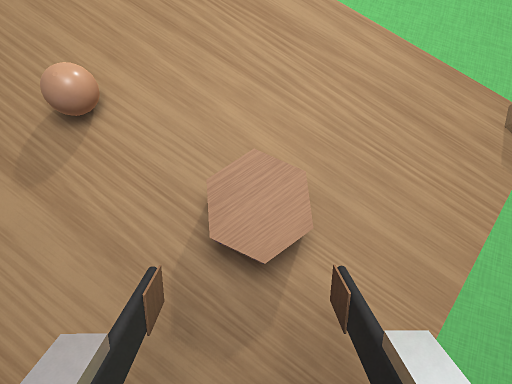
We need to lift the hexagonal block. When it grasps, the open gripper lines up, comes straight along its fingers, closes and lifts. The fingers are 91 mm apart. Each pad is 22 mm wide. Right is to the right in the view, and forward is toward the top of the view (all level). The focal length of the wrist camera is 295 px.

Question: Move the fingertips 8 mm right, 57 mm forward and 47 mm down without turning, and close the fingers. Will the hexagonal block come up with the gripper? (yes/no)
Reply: yes

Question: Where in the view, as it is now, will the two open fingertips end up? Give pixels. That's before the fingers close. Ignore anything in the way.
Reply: (196, 198) and (319, 199)

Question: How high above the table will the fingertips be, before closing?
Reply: 24 mm

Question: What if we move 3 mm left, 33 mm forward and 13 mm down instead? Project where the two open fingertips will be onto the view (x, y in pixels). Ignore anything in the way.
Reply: (167, 225) and (316, 225)

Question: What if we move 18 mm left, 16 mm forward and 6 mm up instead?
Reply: (128, 252) and (299, 252)
